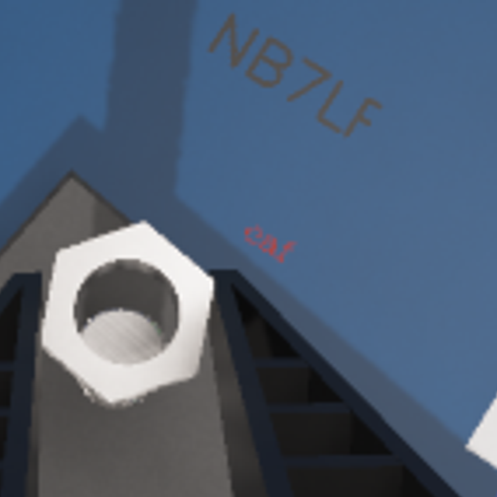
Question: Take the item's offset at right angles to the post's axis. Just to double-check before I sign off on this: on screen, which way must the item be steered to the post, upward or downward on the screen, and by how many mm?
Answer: Downward, 3 mm
